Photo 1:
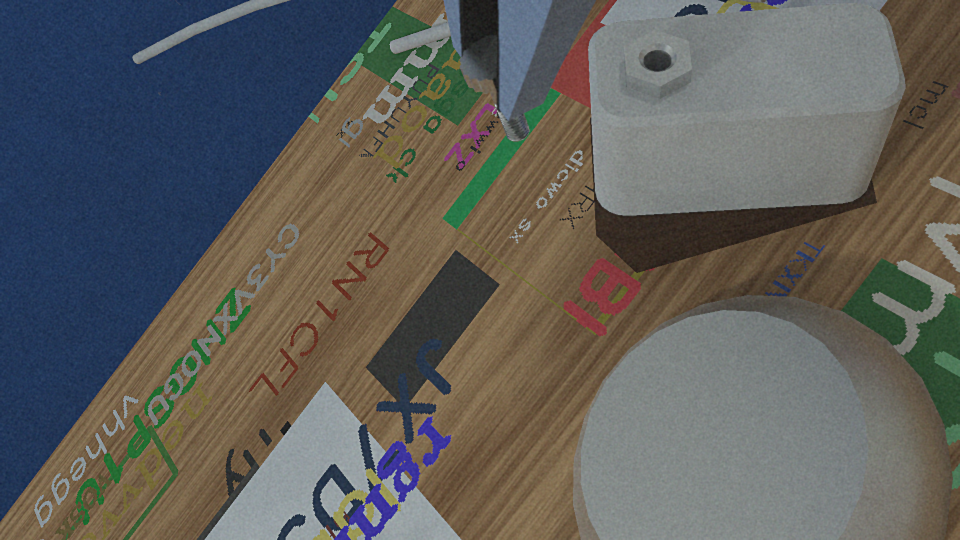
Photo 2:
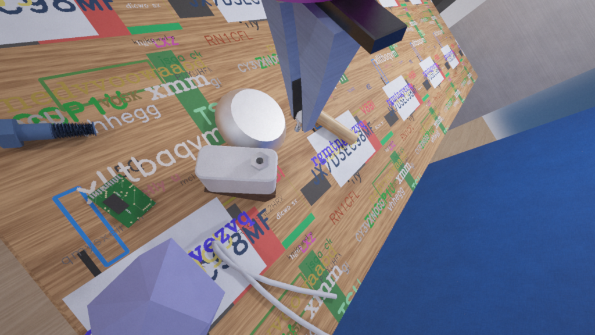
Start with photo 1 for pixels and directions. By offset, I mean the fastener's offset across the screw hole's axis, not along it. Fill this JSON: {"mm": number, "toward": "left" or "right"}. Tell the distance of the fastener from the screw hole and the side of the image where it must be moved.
{"mm": 30.4, "toward": "right"}
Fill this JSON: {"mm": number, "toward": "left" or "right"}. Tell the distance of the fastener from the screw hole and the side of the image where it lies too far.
{"mm": 30.4, "toward": "left"}
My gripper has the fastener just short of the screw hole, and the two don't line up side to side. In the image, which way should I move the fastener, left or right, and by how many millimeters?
Right, 30.4 mm
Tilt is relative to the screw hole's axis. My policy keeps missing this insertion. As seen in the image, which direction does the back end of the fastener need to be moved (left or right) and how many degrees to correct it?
Right, 8 degrees
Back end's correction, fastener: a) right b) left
a
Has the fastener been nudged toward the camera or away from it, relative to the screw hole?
Toward it
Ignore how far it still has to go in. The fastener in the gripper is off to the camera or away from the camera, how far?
To the camera, 26.5 mm.
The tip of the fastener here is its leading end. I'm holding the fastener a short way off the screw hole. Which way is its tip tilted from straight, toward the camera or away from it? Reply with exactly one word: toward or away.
toward
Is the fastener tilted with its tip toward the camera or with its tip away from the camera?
It's tilted 4° with its tip toward the camera.
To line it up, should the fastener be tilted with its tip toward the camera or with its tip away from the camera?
Tilt it 4° with its tip away from the camera.
